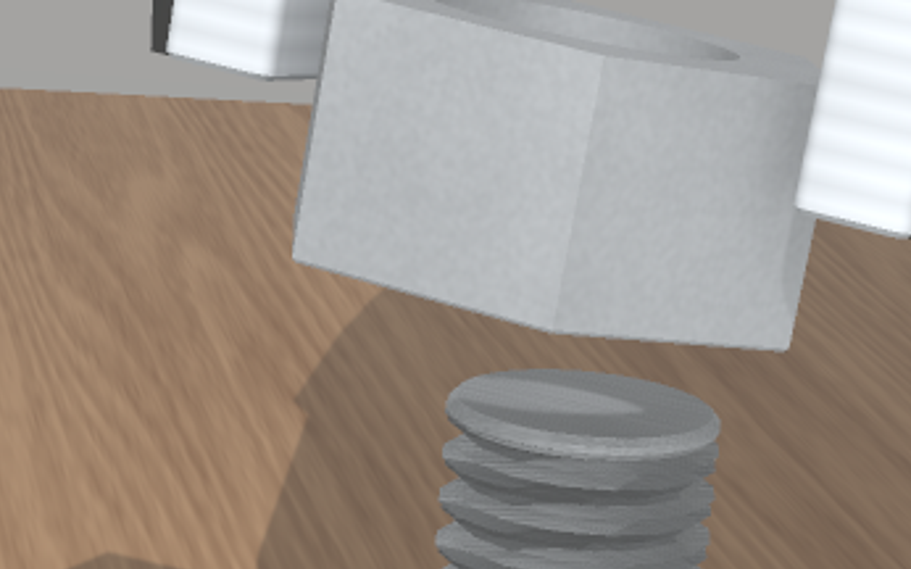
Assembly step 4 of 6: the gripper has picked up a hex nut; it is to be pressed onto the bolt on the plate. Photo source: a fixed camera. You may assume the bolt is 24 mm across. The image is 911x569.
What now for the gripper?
Tilt the hex nut's back end 5.8° left and 3.9° to the near side, pivoting on its leading end. Shift the hex nut 5 mm right and 15 mm to the far side. Then push it straight on.
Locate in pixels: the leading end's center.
(534, 283)
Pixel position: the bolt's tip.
(585, 402)
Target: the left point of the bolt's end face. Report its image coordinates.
(456, 390)
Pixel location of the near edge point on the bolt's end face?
(583, 435)
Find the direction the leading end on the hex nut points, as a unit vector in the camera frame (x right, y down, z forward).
[-0.20, 0.94, 0.28]
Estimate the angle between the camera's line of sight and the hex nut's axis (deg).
81.2
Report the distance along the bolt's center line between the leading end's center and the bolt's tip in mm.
13 mm
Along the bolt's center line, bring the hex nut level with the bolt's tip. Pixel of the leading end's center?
(520, 442)
